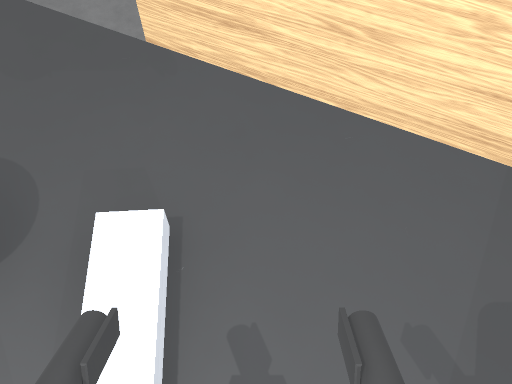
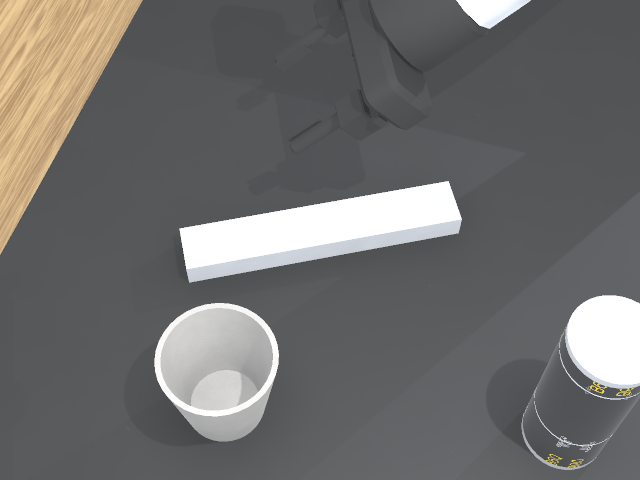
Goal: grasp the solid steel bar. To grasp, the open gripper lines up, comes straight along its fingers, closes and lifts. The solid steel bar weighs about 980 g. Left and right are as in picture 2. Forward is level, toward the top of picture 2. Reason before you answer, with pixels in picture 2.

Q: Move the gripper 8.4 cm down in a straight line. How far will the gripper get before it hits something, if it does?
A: Path of the gripper's tip: (284, 104) to (287, 176)
Height above the table: 9.2 cm to 0.9 cm
After 7.2 cm, a finger hits the solid steel bar at (298, 207).
Answer: About 7.2 cm
